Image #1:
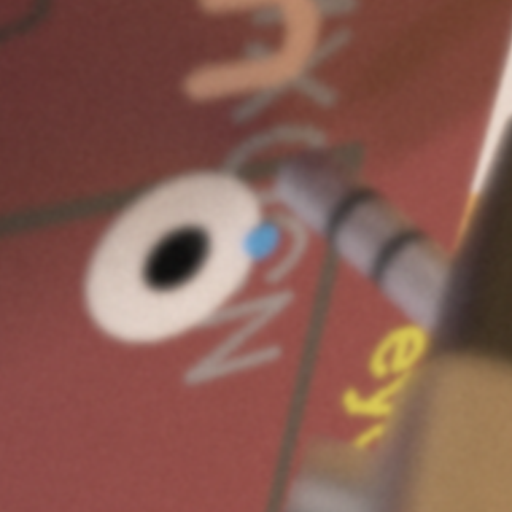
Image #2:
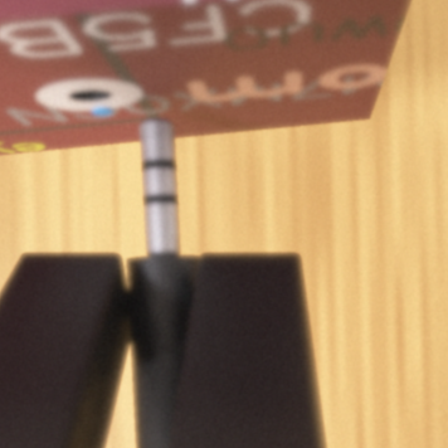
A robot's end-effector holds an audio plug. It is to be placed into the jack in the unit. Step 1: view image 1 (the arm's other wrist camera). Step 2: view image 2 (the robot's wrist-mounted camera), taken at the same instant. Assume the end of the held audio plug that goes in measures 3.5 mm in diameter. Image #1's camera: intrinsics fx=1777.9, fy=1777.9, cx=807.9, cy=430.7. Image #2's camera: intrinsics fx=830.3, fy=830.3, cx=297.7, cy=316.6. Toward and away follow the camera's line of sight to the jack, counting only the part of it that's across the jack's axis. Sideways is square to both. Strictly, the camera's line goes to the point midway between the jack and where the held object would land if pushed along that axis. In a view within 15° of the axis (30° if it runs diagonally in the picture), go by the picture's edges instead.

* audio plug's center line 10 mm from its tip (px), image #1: x=428, y=284
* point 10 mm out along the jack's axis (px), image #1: x=302, y=370
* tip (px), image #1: x=299, y=168
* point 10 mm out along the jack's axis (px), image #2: x=100, y=199
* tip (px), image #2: x=156, y=120
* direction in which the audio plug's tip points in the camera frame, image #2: [-0.05, -1.00, 0.00]
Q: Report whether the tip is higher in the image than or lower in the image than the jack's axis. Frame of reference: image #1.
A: higher
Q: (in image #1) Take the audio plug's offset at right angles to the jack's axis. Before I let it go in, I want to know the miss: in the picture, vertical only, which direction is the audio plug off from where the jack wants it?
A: Up
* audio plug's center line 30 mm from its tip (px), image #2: x=171, y=414
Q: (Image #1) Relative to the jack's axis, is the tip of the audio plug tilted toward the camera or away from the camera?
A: toward
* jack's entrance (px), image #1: x=176, y=258
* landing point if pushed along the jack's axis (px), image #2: x=155, y=104
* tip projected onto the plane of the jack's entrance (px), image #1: x=278, y=151
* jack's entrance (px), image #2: x=90, y=95
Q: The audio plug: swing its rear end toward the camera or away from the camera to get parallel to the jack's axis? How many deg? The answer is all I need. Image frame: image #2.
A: toward, 1°
